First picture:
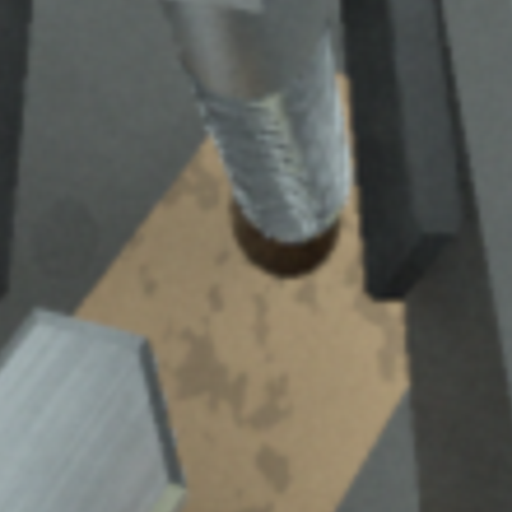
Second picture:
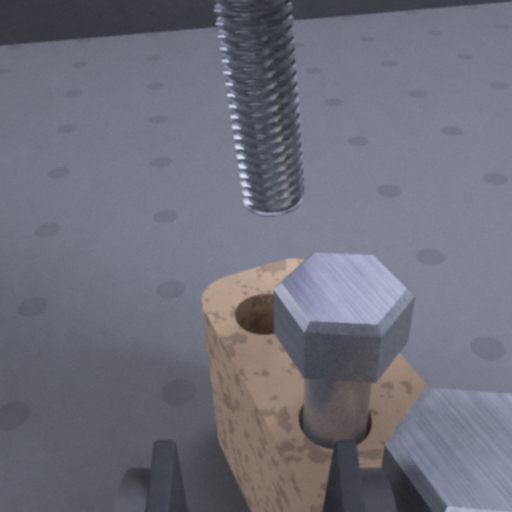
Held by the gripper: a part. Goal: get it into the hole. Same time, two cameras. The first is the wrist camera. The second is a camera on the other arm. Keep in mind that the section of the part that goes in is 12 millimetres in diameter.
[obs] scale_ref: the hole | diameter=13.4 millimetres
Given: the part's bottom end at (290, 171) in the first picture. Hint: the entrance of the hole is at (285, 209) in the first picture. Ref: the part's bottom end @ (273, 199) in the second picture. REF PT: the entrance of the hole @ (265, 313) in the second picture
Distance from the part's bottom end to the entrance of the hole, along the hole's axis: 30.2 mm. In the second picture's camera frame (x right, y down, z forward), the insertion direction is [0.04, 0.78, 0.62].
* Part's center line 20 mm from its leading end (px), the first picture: (272, 105)
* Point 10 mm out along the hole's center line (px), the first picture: (286, 188)
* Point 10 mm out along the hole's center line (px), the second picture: (263, 278)
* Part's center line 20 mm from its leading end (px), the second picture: (263, 102)
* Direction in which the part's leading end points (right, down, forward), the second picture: [0.11, 0.73, 0.67]
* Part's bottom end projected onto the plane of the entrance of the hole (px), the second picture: (276, 317)
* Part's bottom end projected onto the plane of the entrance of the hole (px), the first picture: (286, 238)
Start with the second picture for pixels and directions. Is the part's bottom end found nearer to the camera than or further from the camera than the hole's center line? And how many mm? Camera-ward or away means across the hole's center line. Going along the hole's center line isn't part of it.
1 mm nearer
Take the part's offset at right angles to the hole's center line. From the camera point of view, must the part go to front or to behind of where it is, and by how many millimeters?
To behind, 1 mm
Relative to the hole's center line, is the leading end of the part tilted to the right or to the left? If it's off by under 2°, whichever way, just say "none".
Right
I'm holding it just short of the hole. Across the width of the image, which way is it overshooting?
To the right.
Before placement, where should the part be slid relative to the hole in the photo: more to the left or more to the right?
It should be slid more to the left.
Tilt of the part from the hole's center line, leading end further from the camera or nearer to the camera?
Further
